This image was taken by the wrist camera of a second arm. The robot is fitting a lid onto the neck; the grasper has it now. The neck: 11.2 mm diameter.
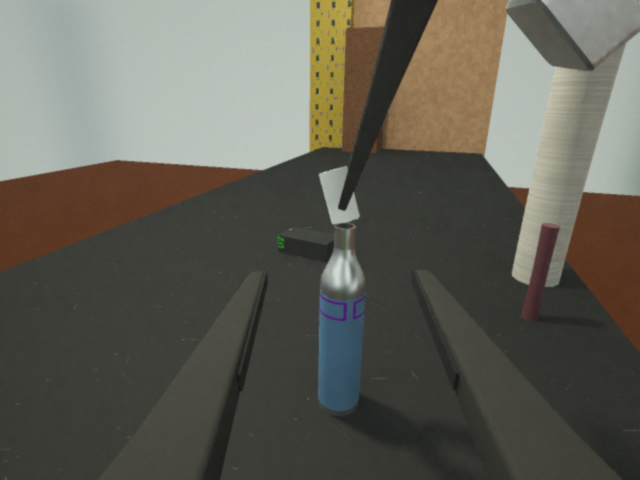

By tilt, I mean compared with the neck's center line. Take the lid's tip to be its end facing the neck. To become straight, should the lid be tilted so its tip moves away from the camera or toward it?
It should be tilted so its tip moves away from the camera.
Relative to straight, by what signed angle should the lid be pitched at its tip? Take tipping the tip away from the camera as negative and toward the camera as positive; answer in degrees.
-9°
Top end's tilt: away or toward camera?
away
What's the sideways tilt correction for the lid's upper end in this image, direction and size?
Right, 17°
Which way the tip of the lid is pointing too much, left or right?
It points too much to the right.
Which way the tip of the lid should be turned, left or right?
It should be turned to the left.
